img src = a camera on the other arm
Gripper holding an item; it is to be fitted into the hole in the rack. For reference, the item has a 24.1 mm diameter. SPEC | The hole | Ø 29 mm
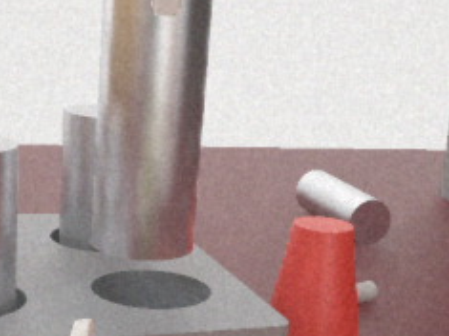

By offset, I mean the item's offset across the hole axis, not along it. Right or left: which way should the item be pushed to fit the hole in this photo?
It should be pushed to the right.

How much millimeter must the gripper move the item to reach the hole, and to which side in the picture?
2.9 mm to the right
